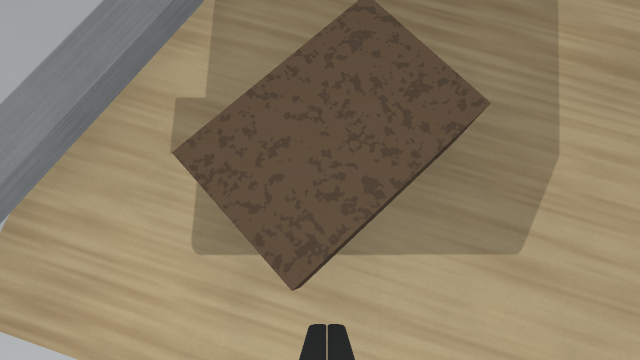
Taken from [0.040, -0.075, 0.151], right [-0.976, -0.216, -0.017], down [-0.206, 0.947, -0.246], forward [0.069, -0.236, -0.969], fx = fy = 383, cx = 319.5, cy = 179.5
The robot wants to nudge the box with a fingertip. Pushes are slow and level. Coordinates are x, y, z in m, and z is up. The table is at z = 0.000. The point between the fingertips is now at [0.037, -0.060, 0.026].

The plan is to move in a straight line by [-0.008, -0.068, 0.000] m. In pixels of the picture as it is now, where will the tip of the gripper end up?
[391, 132]

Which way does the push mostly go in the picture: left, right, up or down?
up

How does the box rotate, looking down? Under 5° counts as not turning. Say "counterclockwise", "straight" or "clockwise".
counterclockwise
